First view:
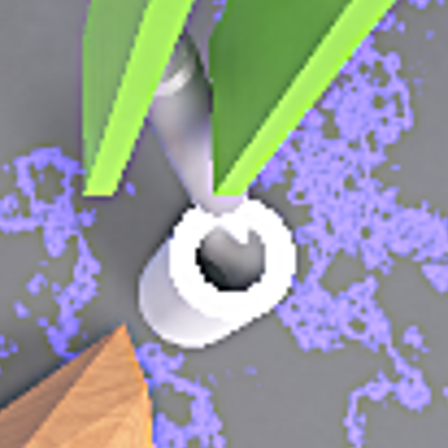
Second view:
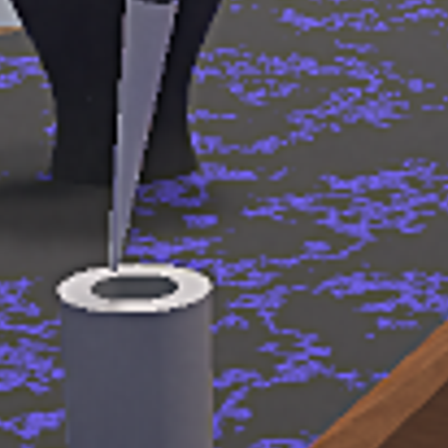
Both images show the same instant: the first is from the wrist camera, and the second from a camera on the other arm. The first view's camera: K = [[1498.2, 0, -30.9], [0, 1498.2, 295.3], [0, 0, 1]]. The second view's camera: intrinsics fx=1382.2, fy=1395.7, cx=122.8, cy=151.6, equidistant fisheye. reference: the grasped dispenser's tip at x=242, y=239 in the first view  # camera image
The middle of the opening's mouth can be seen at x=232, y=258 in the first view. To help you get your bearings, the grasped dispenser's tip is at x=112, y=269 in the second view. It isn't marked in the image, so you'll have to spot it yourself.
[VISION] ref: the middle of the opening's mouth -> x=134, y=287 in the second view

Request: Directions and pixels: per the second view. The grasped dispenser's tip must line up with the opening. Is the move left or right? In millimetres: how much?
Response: right, 3 mm

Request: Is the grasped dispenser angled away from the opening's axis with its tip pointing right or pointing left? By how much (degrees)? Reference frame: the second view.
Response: left, 9°

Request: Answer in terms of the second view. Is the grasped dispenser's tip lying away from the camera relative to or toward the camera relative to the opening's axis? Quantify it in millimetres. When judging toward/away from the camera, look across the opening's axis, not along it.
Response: toward, 1 mm

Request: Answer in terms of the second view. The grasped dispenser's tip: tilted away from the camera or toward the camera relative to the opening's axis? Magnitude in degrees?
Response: away, 12°

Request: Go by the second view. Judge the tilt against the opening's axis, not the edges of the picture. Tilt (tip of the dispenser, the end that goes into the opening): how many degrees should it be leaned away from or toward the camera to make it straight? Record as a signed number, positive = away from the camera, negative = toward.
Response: -12°

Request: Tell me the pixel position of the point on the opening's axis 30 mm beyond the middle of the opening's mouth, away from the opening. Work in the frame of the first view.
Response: x=266, y=228

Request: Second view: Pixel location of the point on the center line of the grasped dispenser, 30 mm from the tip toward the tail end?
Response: x=142, y=67

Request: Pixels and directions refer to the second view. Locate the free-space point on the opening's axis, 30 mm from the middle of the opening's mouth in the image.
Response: x=127, y=74

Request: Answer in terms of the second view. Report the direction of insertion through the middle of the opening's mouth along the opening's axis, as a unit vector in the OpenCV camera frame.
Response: [0.04, 0.98, 0.22]

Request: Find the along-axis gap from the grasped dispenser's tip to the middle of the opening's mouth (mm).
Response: 3 mm

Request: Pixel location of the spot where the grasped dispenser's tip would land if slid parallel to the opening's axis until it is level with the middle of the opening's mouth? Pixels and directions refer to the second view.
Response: x=113, y=290

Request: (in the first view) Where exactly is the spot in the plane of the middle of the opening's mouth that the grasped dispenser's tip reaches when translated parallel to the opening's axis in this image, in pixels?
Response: x=239, y=241

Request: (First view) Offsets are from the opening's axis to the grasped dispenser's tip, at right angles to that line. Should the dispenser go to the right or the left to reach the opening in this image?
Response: The left

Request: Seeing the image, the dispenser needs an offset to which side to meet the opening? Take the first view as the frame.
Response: The left
